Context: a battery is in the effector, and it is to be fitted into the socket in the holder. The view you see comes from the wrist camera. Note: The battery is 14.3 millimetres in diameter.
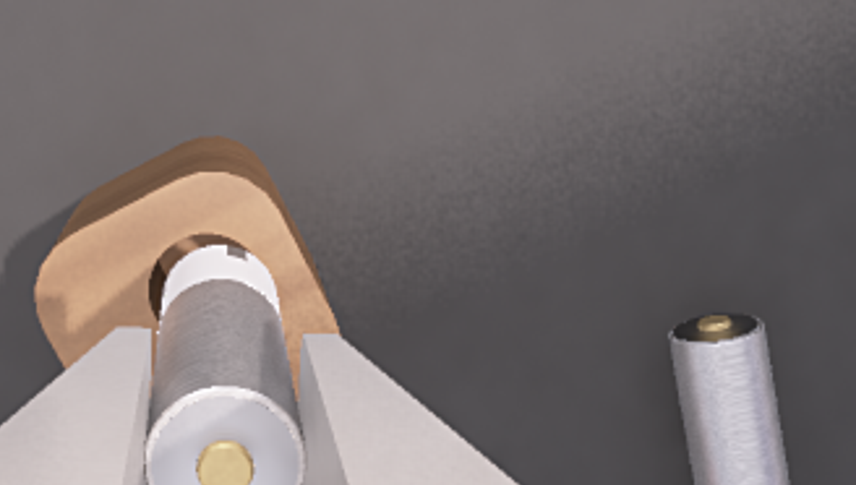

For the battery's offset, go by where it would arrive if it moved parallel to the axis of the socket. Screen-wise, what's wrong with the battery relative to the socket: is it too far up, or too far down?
It's too far up on the screen.
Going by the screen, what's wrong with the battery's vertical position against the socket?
It's high
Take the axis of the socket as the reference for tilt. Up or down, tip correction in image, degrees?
Down 2.4°
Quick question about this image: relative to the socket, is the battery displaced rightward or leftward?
It's displaced rightward.
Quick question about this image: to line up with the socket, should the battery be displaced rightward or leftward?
It should be displaced leftward.
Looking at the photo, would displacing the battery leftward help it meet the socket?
Yes
